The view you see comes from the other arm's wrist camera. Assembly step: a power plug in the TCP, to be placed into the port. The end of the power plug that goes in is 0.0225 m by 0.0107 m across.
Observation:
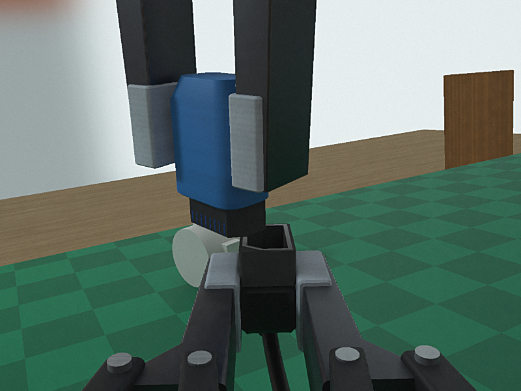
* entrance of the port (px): (266, 236)
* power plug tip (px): (223, 224)
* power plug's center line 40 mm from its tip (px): (216, 77)
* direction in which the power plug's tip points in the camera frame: [0.02, 0.94, 0.33]
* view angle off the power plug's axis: 67.5 deg
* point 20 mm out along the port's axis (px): (265, 168)
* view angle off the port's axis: 73.1 deg
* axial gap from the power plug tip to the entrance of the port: 5.2 mm
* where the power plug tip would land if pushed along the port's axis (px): (224, 242)
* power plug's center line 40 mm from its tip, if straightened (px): (218, 76)

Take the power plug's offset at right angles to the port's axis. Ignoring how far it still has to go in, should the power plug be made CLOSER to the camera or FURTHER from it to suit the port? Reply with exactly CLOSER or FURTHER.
FURTHER

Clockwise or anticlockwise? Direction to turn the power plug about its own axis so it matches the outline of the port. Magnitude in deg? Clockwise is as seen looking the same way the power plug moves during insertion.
clockwise, 43.5 deg

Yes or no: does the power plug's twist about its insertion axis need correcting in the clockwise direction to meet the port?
Yes

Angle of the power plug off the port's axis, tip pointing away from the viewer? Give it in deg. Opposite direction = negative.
+7.1

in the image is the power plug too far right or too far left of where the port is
too far left

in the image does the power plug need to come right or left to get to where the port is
right
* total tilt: 7.1 deg
